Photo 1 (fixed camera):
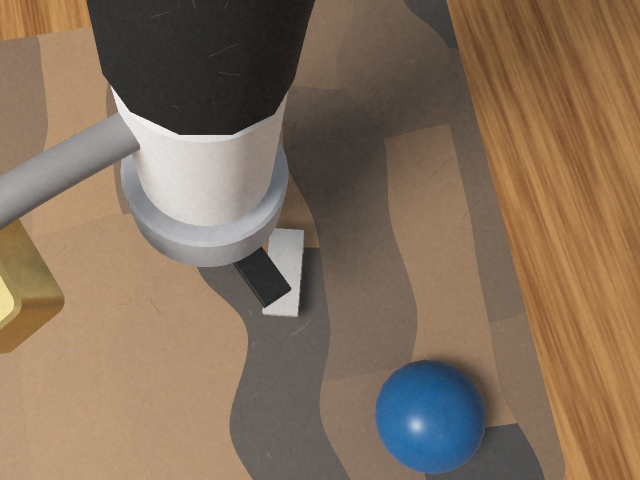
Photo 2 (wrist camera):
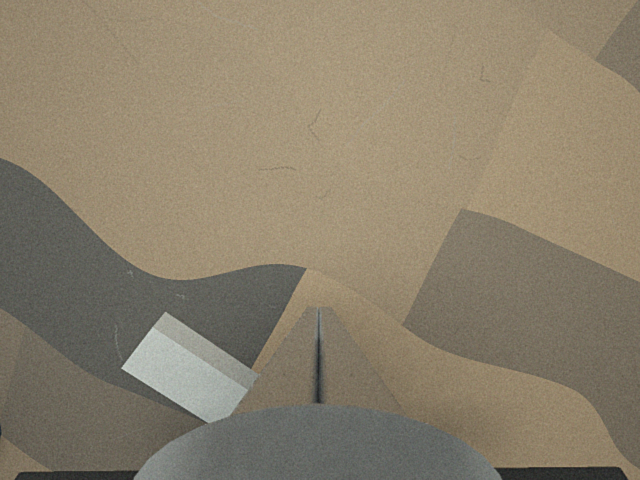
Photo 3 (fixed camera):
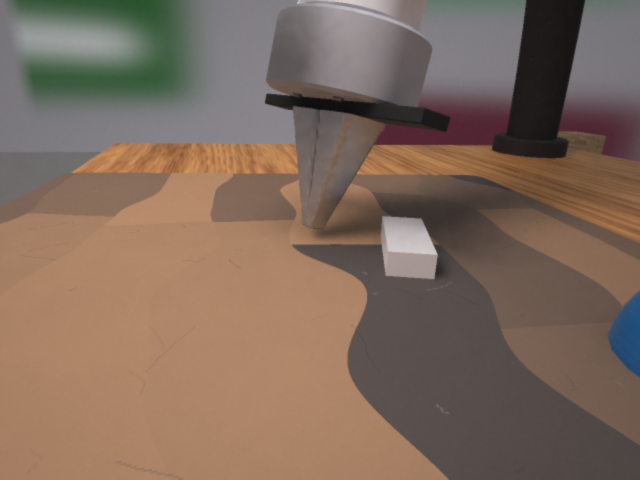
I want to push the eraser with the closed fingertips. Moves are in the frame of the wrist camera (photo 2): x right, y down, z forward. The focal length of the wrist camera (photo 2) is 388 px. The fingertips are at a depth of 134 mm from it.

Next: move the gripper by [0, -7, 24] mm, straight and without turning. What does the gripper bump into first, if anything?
The table

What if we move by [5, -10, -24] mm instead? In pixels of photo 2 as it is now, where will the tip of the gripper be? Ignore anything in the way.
[336, 296]
